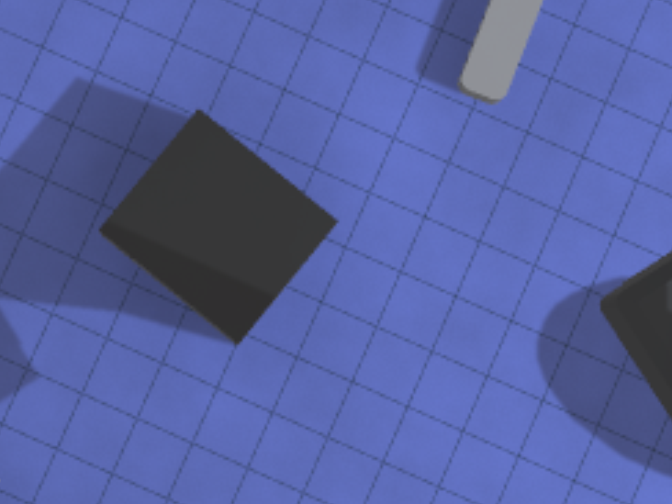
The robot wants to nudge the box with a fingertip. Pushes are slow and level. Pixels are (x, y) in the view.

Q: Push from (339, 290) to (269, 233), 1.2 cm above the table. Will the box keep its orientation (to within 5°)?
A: No
